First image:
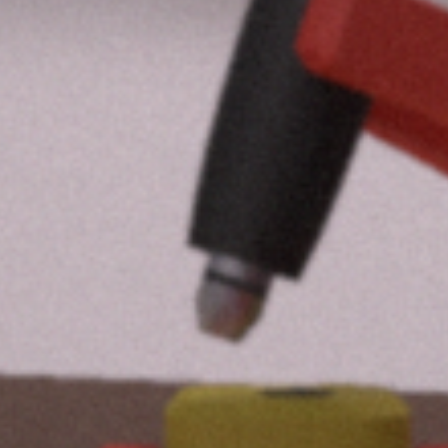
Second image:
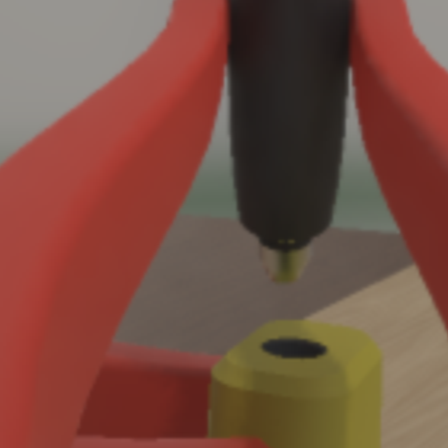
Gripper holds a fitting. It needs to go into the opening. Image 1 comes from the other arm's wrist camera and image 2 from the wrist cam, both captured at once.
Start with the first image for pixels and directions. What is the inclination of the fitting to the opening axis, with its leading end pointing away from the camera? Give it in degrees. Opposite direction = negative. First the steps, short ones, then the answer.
If it were straight, the fitting would be seen about 85° from end-on
It's seen about 90° from end-on
Its tail end leans 90 - 85 = 5° farther from the camera, so its leading end points closer to the camera
So: -5
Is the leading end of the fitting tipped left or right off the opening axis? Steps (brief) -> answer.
Leading end at (218, 338)
30 mm back along its center line: (299, 85)
If it were straight, that would be at (219, 70)
The difference has a component of 80.4 px right
At about 8.63 px/mm, that's 80.4 / 8.63 = 9.3 mm
Its tail end leans asin(9.3 / 30) = 18° that way, so its leading end points left
So: left
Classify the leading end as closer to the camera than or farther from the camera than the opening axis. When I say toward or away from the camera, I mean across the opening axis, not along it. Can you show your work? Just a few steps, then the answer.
The first image: leading end at (218, 338), opening at (297, 392)
The second image: leading end at (284, 274), opening at (294, 348)
Let g be the gap along the axis, d the offset away from the first image's camera, and s the offset to the right in the first image
s ≈ -8.9 mm
In the first image it looks 5.8 mm out along the axis: 0.99 g + 0.12 d = 5.8
In the second image it looks -1.9 mm across the axis (right is positive): 0.95 d - 0.31 s = -1.9
Solving: g = 6.5 mm, d = -4.9 mm
So: closer
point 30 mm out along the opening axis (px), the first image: (296, 129)
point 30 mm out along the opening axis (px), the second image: (304, 106)
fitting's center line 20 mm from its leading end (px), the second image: (287, 137)
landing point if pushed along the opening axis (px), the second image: (281, 325)
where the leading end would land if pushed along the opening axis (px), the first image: (218, 398)
